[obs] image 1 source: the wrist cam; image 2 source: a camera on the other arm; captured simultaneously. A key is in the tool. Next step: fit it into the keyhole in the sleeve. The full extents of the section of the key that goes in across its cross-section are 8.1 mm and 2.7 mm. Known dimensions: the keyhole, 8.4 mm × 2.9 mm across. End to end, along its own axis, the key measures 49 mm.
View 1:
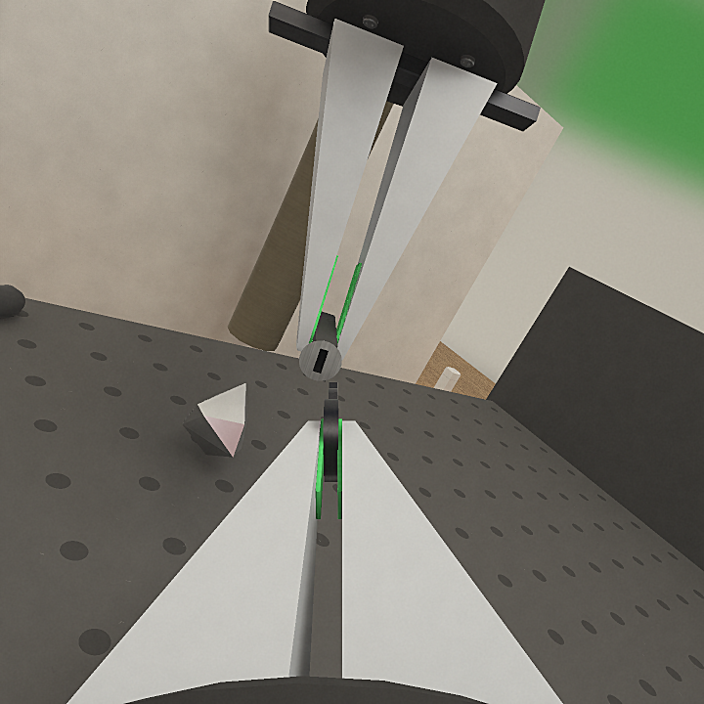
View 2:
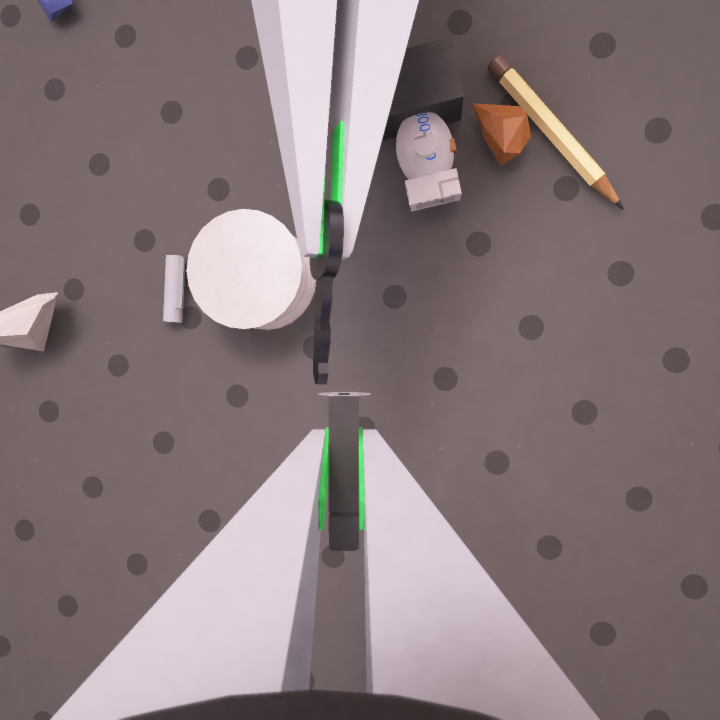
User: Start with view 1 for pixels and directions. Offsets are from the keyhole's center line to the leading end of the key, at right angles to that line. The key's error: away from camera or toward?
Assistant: Away from the camera.
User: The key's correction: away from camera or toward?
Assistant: Toward the camera.
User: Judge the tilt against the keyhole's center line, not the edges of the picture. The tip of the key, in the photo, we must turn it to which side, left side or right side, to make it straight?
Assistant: left
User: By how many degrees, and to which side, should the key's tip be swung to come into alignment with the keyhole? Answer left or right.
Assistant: 2 degrees, left
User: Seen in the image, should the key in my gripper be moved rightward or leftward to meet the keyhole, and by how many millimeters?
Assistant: Leftward, 4.0 mm
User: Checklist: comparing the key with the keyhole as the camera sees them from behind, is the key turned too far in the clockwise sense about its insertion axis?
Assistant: No
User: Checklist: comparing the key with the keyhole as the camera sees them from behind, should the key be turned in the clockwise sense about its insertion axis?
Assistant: Yes
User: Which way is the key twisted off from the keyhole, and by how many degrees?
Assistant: Counterclockwise, 19°
